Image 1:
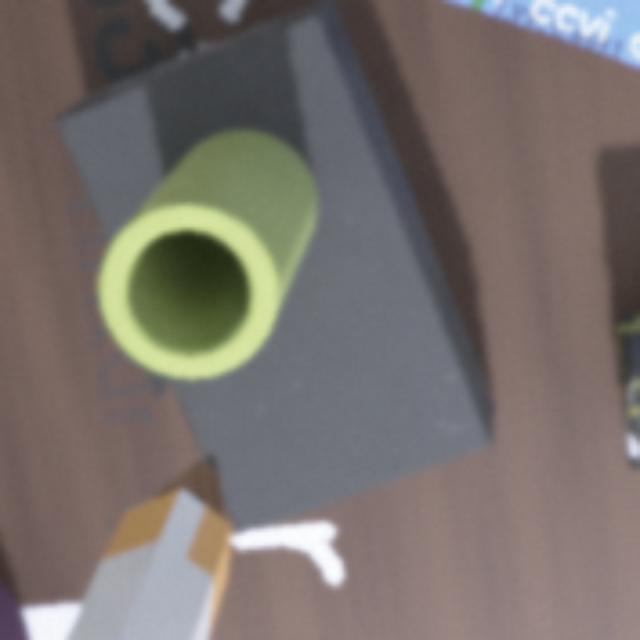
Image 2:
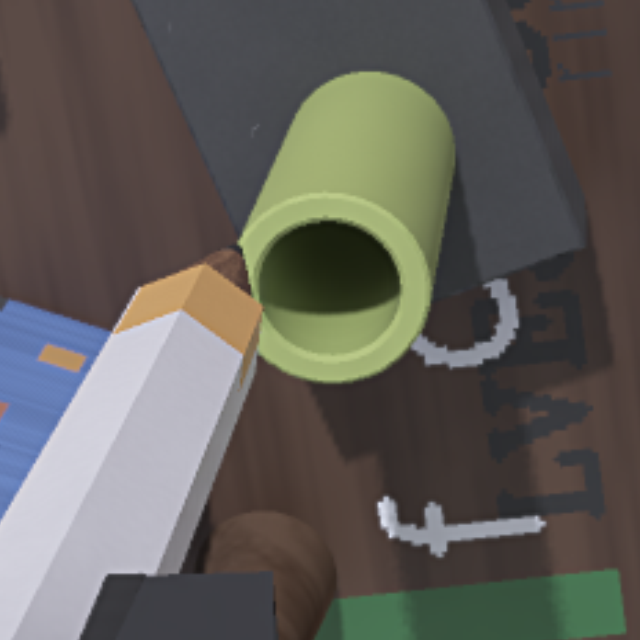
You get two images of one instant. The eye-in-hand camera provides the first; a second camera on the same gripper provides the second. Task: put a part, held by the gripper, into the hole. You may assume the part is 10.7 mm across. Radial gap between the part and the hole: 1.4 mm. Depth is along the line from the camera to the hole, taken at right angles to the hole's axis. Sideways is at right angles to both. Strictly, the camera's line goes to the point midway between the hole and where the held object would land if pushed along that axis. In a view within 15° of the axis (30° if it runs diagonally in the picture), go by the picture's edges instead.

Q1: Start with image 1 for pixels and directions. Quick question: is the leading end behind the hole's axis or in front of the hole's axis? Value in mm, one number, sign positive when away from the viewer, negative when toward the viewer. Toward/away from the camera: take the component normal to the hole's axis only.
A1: 7
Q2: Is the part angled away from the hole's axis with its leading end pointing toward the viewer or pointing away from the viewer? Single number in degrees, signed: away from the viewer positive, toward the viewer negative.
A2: -1.8
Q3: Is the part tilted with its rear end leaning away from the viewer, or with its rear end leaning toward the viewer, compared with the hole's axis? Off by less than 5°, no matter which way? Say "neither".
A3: neither
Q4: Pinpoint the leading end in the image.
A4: [211, 459]
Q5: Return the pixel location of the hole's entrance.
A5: [187, 291]
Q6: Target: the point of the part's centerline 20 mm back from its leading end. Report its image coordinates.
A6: [177, 542]
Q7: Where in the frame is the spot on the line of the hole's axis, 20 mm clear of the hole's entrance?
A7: [154, 343]
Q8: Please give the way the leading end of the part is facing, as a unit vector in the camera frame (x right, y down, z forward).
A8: [0.01, -0.37, 0.93]
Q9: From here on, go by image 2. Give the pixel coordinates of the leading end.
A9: [235, 249]
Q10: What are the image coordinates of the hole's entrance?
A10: [329, 290]
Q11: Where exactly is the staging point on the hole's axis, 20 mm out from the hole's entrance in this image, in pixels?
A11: [304, 370]
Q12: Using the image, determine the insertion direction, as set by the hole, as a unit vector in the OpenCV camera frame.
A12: [-0.01, -0.29, 0.96]
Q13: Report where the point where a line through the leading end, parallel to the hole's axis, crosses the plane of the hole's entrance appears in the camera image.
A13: [269, 175]
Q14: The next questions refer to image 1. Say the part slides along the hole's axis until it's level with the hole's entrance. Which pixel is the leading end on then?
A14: [239, 393]
